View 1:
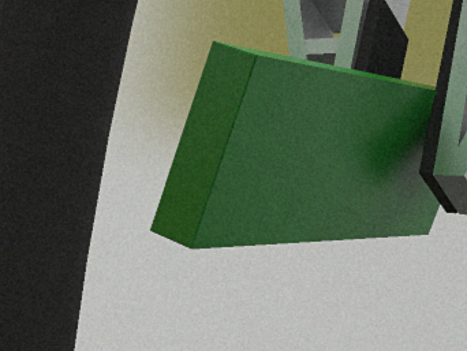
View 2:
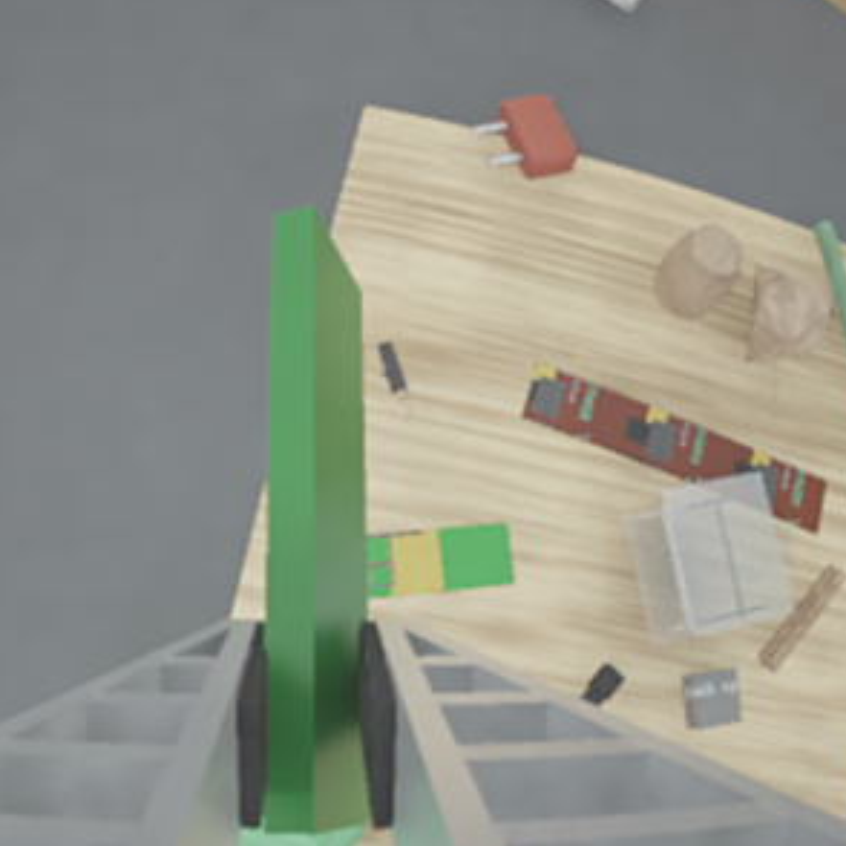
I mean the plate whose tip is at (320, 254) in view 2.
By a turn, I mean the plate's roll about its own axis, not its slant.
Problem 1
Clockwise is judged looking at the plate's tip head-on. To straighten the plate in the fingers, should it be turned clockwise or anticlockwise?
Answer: Anticlockwise
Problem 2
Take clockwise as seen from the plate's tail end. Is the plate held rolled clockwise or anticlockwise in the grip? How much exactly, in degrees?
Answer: 18.7 degrees anticlockwise
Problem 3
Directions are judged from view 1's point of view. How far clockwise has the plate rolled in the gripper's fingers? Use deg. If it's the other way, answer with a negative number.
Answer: 18.7
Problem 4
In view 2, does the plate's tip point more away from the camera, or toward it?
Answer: Away
